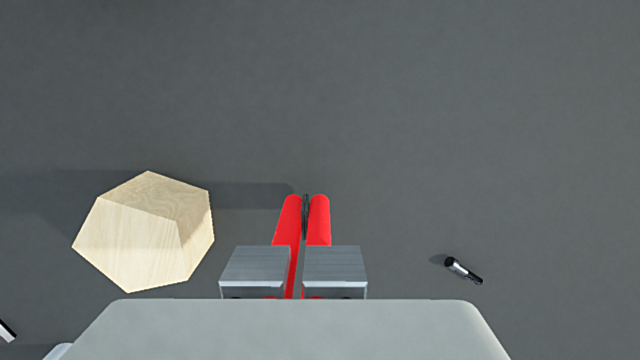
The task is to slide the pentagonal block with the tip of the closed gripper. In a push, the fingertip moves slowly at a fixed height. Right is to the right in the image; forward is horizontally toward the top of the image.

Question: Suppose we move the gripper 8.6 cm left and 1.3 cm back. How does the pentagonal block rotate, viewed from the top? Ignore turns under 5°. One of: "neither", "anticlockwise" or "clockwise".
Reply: neither

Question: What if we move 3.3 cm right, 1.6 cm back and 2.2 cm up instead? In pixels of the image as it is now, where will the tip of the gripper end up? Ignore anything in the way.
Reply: [362, 250]

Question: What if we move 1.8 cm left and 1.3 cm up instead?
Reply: [274, 217]
